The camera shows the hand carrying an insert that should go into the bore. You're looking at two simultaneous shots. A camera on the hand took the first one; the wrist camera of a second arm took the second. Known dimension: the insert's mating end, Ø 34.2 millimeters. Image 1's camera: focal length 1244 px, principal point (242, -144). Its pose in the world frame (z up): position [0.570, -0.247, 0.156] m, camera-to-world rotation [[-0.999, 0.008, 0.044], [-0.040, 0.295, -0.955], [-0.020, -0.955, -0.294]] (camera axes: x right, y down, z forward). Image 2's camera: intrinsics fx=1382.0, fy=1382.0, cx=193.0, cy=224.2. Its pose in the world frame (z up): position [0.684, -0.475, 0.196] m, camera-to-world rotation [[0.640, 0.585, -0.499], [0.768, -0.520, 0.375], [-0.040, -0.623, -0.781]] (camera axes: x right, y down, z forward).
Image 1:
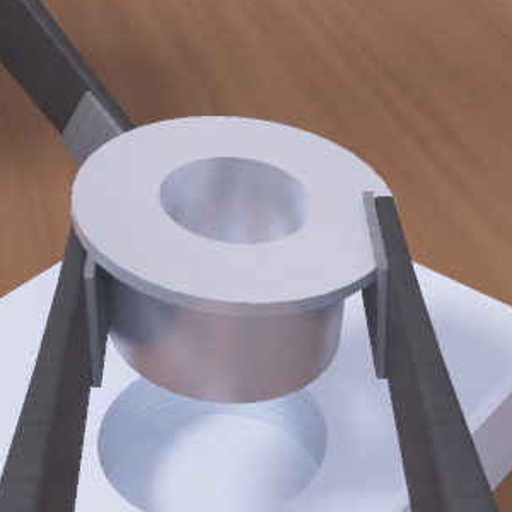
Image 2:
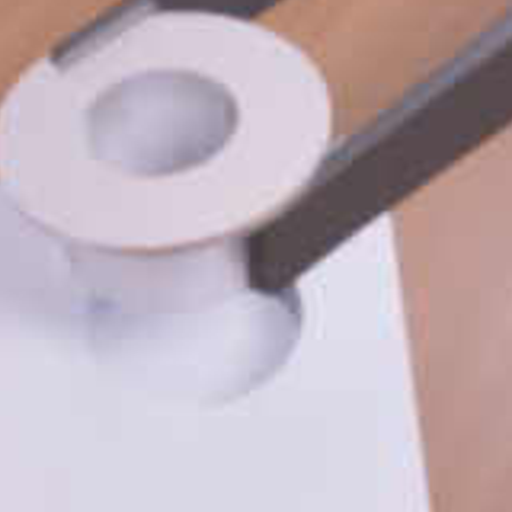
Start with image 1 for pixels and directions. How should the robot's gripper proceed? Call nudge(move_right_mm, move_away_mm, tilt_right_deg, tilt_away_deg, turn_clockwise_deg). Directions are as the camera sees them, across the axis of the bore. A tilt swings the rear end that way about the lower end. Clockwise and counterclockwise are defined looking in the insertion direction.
nudge(-2.2, 0.0, -6, 0, 0)
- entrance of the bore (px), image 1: (212, 433)
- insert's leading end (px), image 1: (223, 319)
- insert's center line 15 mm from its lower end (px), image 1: (232, 231)
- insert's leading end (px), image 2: (177, 223)
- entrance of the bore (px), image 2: (193, 311)
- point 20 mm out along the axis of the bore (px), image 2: (187, 233)
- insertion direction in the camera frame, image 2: [0.04, 0.62, 0.78]
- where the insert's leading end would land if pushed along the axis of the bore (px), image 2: (183, 303)
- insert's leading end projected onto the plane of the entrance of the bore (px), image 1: (227, 433)
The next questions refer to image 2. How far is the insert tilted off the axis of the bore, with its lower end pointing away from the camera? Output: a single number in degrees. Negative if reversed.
-5
